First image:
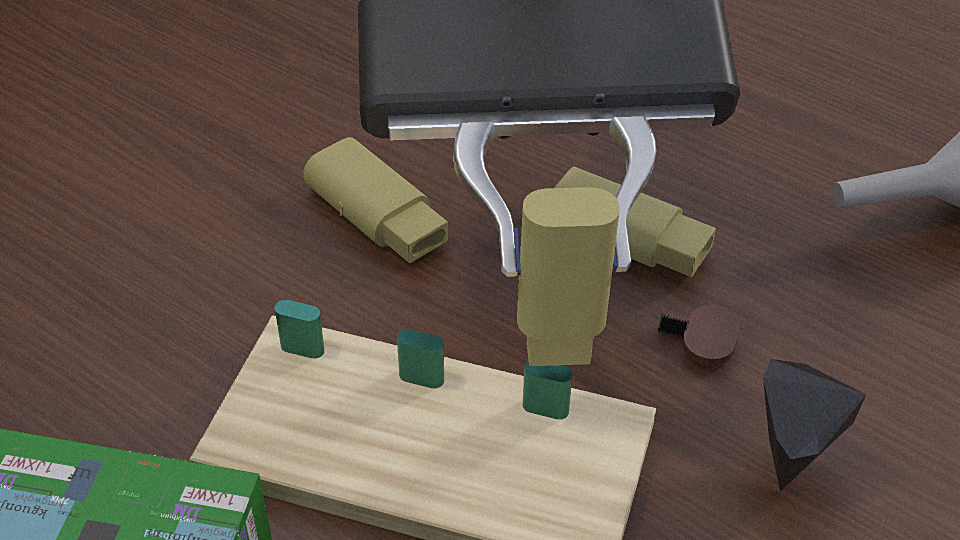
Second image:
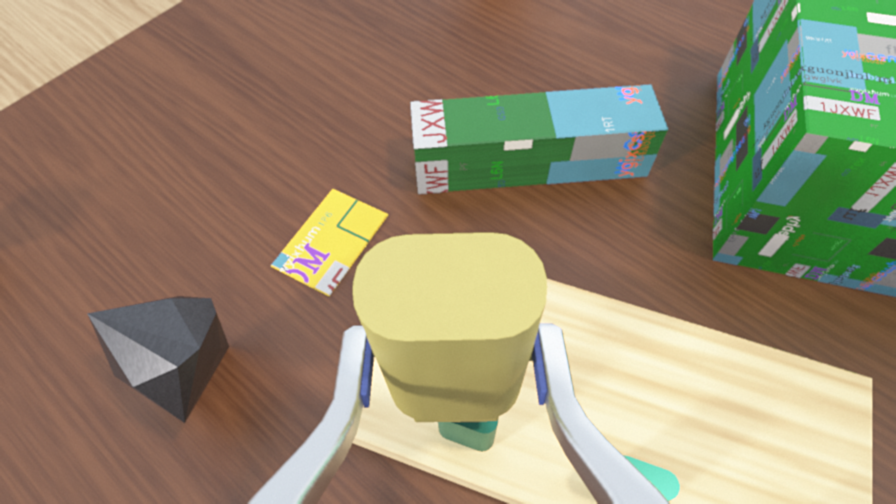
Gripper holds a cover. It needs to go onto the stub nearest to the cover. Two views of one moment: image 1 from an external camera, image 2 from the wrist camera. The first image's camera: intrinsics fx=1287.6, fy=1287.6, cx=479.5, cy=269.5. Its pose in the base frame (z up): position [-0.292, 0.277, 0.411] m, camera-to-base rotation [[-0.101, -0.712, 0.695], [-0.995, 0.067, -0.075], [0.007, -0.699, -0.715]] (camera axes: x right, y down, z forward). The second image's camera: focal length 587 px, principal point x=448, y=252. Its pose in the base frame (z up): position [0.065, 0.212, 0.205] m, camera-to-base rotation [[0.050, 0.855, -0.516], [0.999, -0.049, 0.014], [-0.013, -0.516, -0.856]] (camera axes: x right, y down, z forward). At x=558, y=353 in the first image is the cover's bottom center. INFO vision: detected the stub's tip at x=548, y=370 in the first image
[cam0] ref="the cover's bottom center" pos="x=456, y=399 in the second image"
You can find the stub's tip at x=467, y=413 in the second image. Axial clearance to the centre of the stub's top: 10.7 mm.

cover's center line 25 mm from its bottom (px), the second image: x=454, y=371
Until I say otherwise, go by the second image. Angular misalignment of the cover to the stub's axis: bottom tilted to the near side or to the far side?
far side
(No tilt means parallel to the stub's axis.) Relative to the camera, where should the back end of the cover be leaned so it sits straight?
Away from the camera
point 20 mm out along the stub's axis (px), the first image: x=550, y=335
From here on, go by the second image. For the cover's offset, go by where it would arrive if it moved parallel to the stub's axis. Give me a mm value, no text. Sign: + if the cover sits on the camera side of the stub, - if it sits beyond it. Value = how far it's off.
-0.7
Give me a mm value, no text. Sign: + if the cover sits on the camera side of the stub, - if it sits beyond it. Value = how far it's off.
-0.7
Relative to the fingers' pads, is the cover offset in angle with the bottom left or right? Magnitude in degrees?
right, 1°
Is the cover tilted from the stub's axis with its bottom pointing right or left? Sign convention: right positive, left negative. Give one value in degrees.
1
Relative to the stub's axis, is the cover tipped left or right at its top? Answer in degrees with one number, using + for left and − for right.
1
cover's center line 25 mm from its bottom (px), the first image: x=562, y=306
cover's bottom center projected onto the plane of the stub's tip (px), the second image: x=456, y=410
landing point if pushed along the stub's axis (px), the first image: x=556, y=371
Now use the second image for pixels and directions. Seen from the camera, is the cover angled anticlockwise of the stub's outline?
Yes
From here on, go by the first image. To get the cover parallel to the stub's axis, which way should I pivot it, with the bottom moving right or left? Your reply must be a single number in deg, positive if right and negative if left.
0
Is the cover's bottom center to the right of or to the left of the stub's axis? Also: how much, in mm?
right, 3.3 mm
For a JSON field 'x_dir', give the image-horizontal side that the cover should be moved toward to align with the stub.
left
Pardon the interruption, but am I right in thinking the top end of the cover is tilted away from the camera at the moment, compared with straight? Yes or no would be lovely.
Yes
